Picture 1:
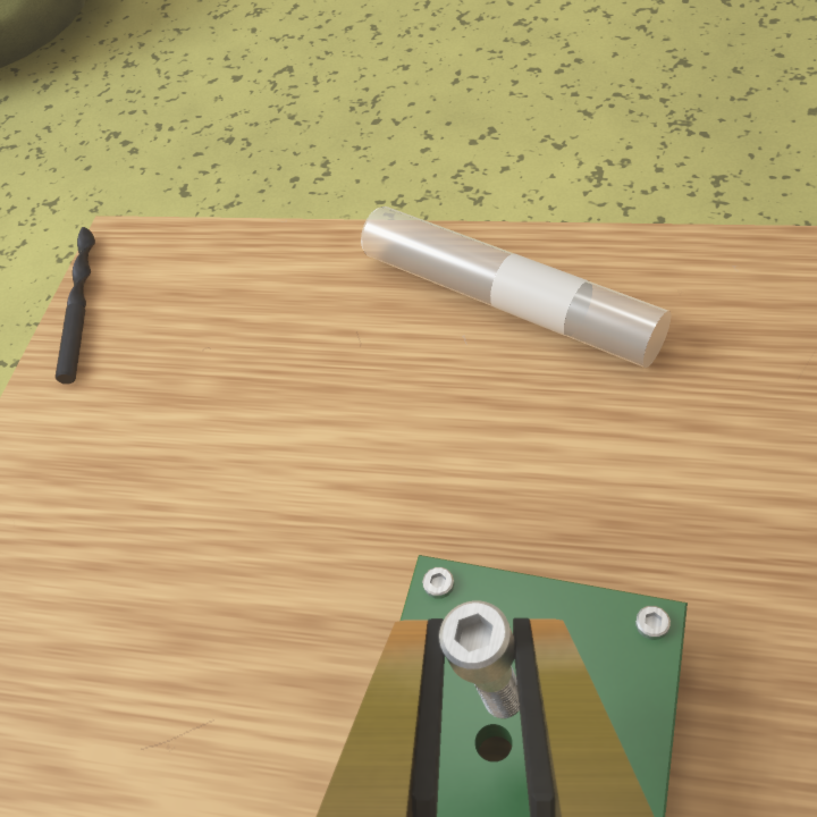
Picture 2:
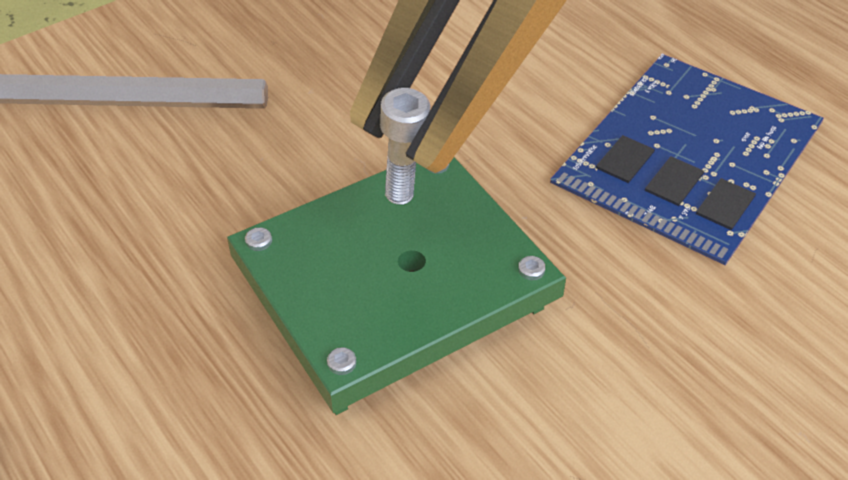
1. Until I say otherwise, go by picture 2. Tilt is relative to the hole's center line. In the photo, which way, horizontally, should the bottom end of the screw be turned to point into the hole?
Right

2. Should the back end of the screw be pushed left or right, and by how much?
Left, 4°

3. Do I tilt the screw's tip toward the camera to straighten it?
Yes.

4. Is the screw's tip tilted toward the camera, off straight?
No.

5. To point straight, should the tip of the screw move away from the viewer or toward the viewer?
toward

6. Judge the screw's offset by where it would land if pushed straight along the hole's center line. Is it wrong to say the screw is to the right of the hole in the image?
Yes

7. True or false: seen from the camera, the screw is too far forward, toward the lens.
False

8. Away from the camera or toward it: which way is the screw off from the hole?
away
